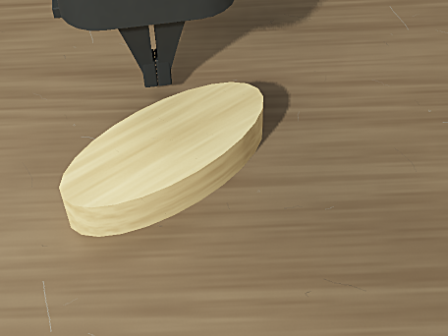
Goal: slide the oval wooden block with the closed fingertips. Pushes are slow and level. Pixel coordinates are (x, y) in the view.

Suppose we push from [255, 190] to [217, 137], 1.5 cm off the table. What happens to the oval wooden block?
It slides, and turns counterclockwise by about 20° (seen from above).
